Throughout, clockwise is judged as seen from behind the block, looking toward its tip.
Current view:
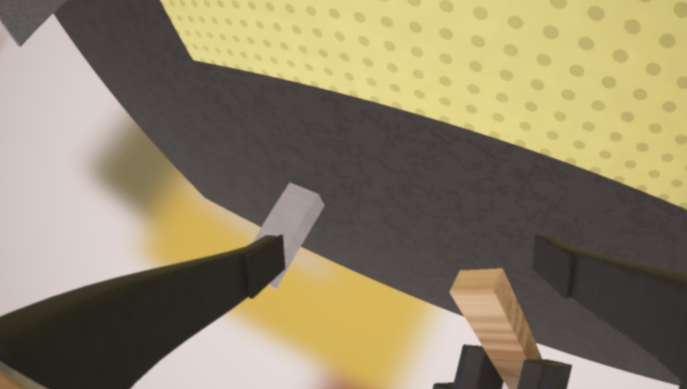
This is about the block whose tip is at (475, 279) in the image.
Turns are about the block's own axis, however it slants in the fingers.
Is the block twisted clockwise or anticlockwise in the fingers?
clockwise
